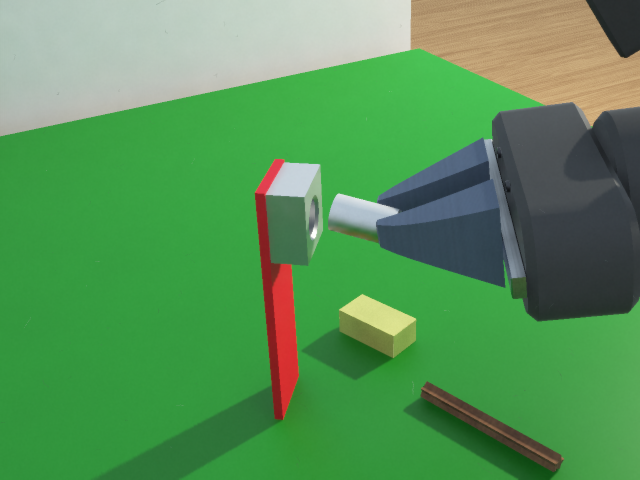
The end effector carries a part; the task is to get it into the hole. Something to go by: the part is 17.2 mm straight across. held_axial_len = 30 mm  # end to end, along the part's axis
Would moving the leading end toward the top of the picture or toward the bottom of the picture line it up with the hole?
Down
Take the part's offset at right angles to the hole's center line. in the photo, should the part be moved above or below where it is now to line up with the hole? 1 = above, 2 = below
2
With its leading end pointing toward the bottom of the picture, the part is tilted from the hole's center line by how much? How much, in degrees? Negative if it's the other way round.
-10.9
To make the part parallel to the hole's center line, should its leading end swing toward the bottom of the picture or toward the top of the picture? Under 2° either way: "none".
Down
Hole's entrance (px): (314, 217)
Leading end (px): (334, 211)
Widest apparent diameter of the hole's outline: 39 px
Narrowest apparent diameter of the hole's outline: 8 px
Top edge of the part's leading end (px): (339, 193)
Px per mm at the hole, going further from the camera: 0.5
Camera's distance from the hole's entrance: 38.2 cm
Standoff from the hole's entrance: 8.7 mm
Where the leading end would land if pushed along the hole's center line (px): (315, 210)
